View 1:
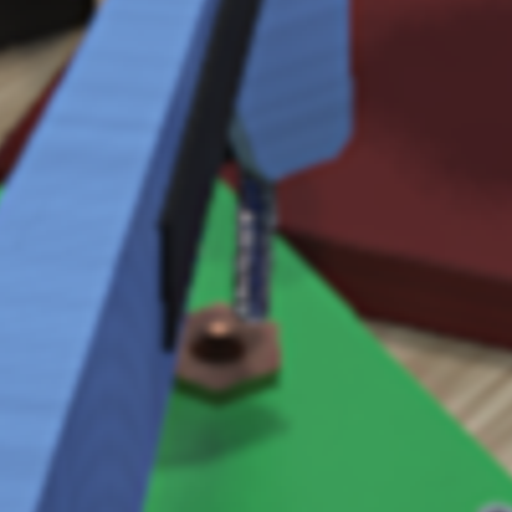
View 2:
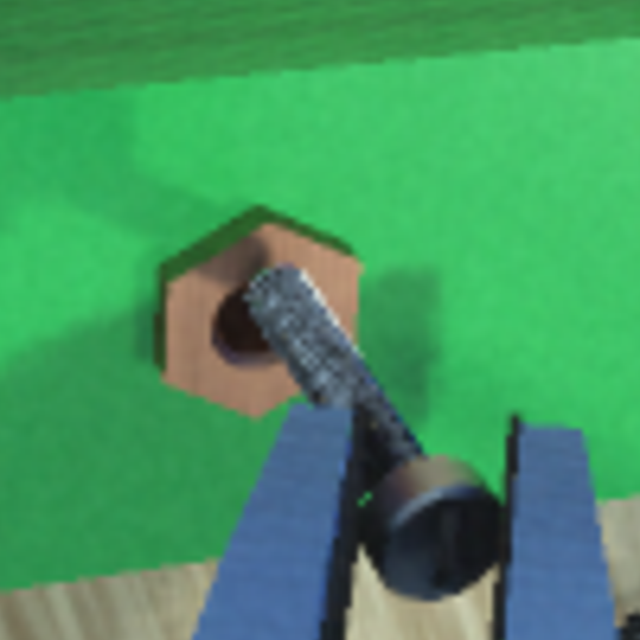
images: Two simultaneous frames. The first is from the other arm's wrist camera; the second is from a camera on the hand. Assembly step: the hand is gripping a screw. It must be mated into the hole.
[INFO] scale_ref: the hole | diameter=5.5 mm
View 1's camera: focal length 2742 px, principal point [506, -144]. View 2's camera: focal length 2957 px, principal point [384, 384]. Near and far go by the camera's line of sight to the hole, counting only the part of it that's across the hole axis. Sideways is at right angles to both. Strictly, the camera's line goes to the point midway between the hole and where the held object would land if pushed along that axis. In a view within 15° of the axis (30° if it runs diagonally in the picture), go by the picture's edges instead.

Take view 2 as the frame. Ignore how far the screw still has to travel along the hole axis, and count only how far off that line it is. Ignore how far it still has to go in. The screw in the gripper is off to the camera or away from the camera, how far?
To the camera, 3.3 mm.
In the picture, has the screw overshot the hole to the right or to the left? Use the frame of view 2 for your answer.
It has overshot to the right.
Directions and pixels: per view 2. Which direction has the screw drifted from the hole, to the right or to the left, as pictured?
It has drifted to the right.
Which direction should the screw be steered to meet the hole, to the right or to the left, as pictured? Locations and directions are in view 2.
It should be steered to the left.
